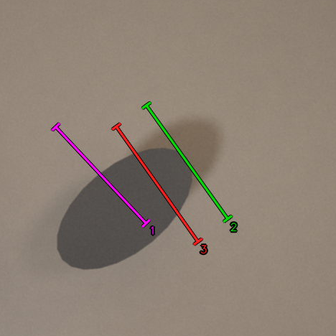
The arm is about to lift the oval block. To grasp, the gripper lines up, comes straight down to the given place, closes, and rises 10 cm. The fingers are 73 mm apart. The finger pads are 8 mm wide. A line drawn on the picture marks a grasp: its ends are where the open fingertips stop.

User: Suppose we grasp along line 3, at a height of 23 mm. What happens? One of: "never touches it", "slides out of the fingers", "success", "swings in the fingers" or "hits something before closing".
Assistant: success
